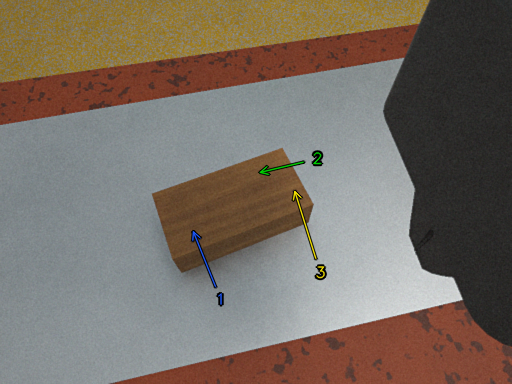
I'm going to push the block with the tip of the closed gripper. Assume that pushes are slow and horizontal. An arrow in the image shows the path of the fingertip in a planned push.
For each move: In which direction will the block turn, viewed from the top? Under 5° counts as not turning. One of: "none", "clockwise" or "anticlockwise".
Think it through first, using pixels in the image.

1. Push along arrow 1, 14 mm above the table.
Center of mass: (233, 208)
Path: (215, 286) to (193, 231)
Looking along the push, its line passes 37 mm left of the center of mass.
Pushing on the left turns it clockwise.
Answer: clockwise
